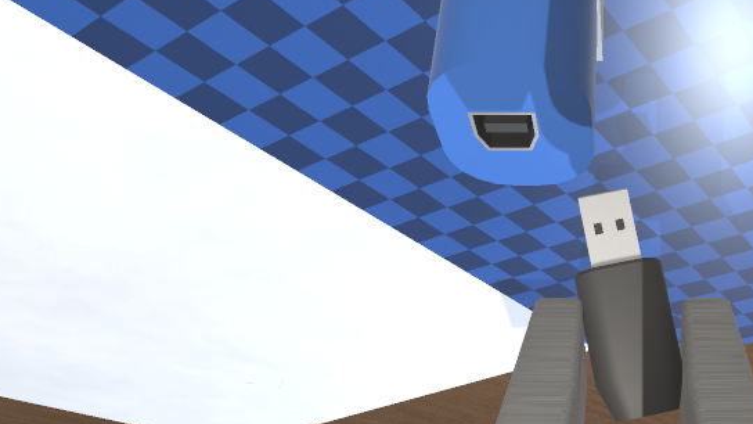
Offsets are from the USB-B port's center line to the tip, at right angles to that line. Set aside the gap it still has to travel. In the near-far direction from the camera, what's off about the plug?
It's too far from the camera.
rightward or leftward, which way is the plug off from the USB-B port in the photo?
rightward
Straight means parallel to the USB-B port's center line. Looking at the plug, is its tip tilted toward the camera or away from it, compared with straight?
toward
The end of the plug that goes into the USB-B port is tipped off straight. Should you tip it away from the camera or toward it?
away
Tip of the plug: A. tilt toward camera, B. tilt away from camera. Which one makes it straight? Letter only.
B
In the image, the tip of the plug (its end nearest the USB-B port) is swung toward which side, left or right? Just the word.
left
